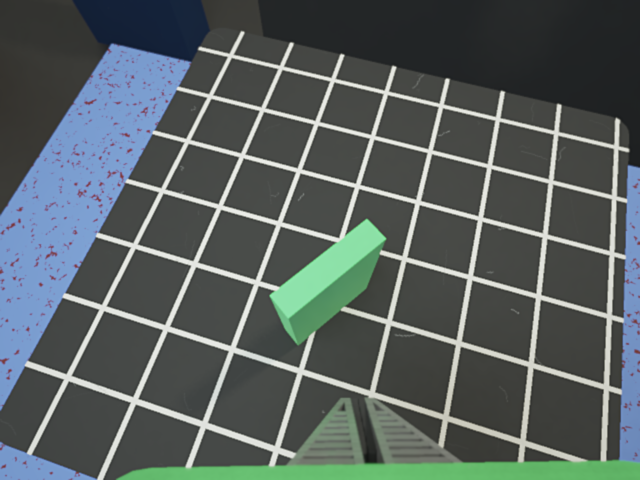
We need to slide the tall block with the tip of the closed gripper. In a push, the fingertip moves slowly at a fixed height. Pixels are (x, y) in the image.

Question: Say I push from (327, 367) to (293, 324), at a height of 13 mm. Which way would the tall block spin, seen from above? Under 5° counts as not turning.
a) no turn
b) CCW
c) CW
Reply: c
